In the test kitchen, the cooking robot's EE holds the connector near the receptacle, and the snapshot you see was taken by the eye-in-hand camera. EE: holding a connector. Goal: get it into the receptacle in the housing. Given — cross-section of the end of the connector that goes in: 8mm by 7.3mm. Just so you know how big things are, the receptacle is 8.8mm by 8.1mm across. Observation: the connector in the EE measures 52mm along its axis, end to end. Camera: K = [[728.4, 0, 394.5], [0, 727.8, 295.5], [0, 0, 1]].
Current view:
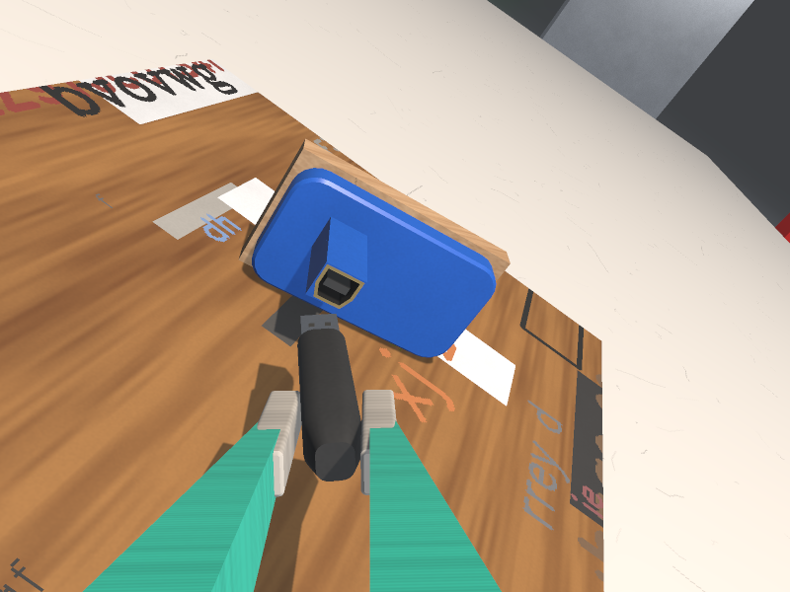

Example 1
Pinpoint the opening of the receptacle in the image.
(336, 288)

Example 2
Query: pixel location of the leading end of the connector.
(319, 329)

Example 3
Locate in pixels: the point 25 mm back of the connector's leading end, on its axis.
(325, 381)

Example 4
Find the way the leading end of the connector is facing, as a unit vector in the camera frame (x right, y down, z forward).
[-0.15, -0.37, 0.92]

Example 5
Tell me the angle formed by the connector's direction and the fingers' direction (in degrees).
13.1

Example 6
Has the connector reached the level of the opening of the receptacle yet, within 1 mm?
No

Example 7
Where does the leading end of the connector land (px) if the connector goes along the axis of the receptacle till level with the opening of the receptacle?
(322, 290)

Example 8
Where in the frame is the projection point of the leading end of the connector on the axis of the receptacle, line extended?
(333, 326)

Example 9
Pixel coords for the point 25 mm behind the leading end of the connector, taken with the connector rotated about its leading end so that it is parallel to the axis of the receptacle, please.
(311, 402)

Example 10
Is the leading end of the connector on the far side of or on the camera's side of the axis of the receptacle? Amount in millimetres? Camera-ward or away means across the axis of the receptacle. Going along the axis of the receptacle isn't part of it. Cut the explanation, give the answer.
0.9 mm to the far side

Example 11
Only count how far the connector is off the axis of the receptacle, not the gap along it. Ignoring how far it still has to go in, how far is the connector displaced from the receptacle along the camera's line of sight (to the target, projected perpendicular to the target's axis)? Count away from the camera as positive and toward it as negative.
+0.9 mm

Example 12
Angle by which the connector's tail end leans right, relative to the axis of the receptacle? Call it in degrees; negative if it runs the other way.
5.3

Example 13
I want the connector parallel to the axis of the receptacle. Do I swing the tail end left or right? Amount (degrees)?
5.3 degrees left

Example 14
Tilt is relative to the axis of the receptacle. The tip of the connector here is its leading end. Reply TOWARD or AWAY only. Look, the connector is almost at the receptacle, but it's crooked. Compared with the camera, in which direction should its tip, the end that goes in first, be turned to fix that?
TOWARD

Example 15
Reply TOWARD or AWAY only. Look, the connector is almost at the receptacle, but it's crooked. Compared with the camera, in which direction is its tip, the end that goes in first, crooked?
AWAY

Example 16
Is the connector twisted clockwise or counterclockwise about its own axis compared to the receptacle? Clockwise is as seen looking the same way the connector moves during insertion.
Counterclockwise

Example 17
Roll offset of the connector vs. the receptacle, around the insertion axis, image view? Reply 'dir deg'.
ccw 31.3

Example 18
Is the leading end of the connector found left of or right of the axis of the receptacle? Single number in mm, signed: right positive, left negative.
-3.2

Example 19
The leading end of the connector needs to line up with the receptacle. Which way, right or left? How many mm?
3.2 mm right

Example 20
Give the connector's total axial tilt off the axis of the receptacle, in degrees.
12.6

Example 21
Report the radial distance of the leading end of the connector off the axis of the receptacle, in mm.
3.3
